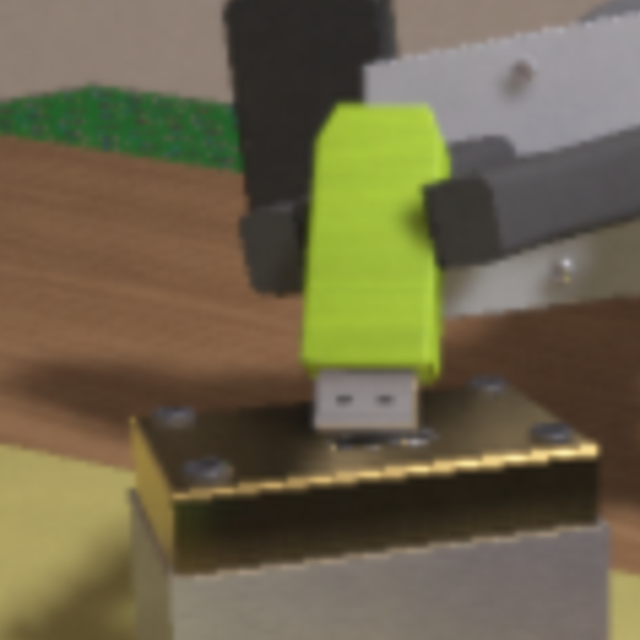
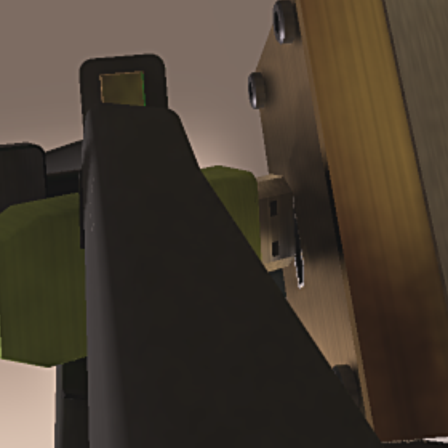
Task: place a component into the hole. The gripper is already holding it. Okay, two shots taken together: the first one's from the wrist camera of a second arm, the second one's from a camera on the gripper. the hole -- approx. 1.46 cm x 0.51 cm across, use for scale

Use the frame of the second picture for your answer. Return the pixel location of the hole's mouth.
(295, 234)
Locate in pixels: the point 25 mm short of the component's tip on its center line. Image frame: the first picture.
(376, 271)
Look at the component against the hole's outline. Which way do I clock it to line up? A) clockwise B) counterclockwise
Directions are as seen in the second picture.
B
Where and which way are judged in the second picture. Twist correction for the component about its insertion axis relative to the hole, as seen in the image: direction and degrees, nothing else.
counterclockwise 26°
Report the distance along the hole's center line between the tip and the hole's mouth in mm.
1 mm
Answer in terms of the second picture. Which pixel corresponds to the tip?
(284, 220)
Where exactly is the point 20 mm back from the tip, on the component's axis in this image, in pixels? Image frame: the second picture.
(181, 246)
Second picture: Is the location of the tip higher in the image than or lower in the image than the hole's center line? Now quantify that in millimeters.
2 mm higher
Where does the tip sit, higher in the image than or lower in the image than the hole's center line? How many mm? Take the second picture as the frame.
2 mm higher
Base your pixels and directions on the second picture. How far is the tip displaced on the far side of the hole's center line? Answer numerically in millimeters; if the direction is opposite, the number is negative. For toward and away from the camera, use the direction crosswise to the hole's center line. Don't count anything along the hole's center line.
0
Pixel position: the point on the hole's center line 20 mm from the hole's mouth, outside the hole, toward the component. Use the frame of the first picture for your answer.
(377, 305)
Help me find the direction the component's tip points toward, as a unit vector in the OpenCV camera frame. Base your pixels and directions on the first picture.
[-0.03, 0.96, -0.27]
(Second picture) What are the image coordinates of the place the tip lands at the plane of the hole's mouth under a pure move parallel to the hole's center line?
(293, 220)
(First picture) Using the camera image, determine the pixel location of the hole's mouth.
(381, 439)
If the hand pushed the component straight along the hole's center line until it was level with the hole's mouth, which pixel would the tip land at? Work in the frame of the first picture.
(366, 440)
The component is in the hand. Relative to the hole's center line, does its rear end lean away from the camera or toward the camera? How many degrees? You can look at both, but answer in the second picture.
31 degrees toward
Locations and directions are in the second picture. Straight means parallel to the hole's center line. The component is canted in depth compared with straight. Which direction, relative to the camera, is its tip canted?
Away from the camera
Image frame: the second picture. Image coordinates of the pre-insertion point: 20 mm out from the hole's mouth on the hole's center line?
(165, 244)
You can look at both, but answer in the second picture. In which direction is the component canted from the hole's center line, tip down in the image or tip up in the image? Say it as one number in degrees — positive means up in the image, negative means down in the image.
7
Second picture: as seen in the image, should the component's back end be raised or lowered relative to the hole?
it should be raised.
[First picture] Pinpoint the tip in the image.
(365, 432)
